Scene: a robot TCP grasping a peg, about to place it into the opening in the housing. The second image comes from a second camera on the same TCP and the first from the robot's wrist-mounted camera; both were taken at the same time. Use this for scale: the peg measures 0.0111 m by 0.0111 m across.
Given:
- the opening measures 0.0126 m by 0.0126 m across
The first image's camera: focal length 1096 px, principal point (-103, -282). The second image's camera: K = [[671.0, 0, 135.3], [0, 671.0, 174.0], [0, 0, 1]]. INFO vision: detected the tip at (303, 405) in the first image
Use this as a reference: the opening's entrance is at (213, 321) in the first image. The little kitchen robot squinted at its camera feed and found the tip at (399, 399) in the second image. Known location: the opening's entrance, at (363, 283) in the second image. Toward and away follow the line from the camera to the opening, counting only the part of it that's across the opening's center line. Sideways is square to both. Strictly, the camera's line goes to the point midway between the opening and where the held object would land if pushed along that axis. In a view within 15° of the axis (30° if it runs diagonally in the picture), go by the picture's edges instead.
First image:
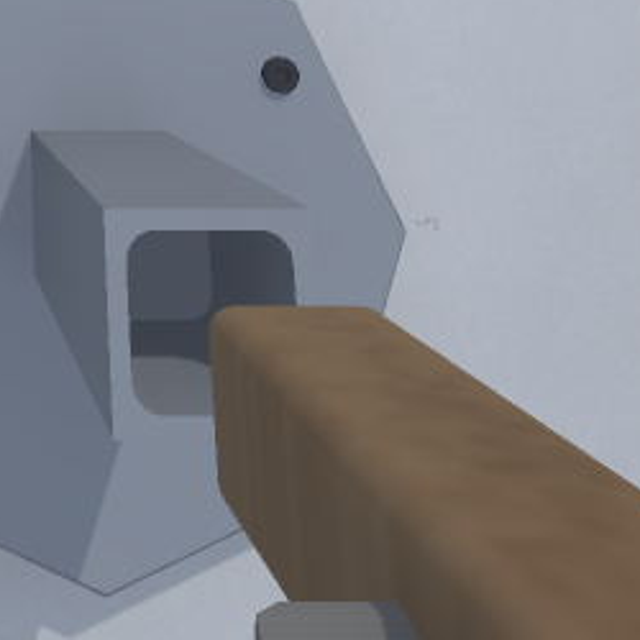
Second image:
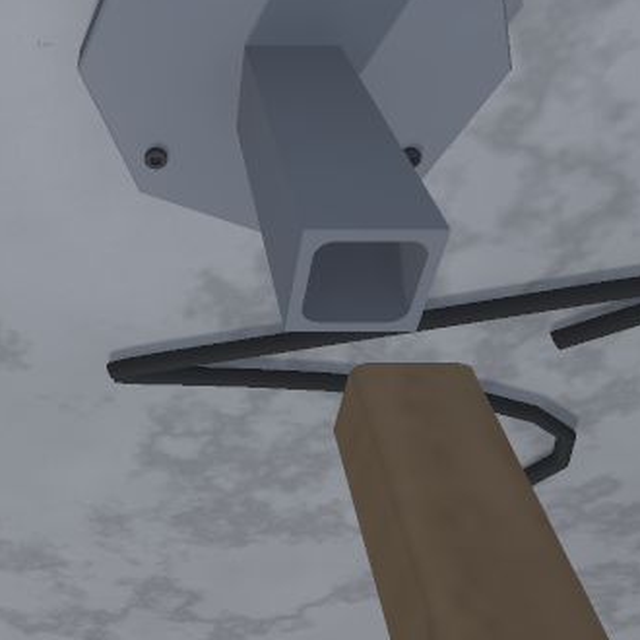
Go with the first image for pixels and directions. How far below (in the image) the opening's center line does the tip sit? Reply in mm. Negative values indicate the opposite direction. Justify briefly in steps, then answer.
Tip at (303, 405), opening at (213, 321)
Gap along the axis ≈ 15.6 mm
Pushed straight in, it lands at (227, 327)
Its miss has a component of 6.0 px down in the image
Scale that way ≈ 14.84 px/mm
Offset = 6.0 / 14.84 = 0.4 mm
Answer: +0.4
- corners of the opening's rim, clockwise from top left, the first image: (124, 229), (290, 229), (305, 416), (133, 416)
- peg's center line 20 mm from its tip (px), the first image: (470, 577)
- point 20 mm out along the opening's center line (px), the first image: (311, 425)
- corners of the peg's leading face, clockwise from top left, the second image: (350, 360), (475, 360), (443, 434), (330, 434)
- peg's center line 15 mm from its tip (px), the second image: (463, 569)
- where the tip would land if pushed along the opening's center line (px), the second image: (354, 281)
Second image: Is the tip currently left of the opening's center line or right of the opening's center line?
left
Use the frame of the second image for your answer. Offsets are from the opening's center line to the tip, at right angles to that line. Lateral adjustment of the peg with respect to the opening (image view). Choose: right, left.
Right
